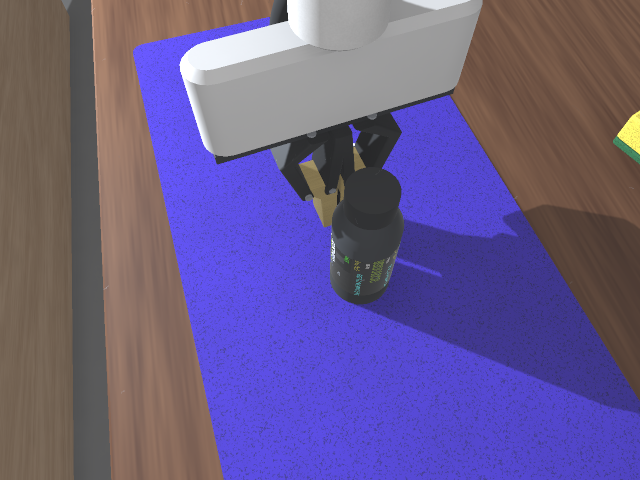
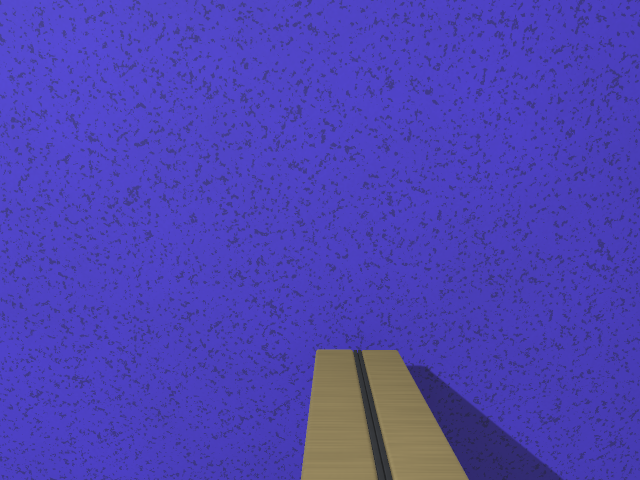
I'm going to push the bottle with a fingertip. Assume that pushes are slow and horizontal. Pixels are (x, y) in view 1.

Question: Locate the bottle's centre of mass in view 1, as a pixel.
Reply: (364, 244)

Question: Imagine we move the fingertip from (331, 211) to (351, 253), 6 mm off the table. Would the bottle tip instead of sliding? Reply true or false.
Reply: false
